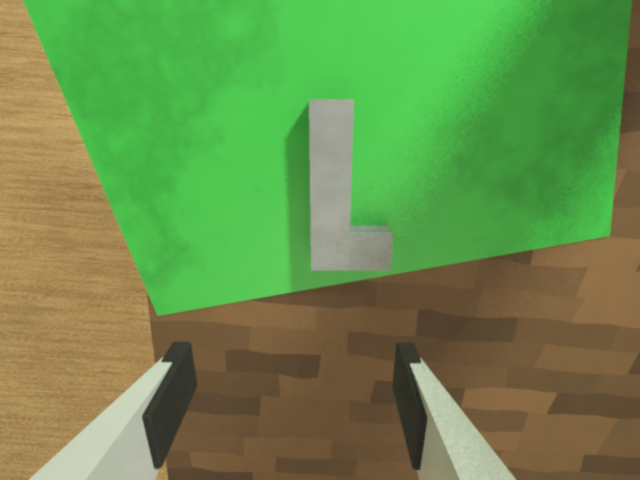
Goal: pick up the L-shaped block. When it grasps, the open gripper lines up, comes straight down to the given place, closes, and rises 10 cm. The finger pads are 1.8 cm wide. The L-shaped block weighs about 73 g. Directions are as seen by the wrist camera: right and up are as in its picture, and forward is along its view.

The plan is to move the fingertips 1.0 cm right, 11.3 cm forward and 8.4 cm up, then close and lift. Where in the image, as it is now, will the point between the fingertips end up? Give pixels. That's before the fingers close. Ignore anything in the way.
(320, 184)

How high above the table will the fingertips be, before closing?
1.1 cm

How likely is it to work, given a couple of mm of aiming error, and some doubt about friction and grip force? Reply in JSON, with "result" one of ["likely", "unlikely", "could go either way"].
{"result": "likely"}
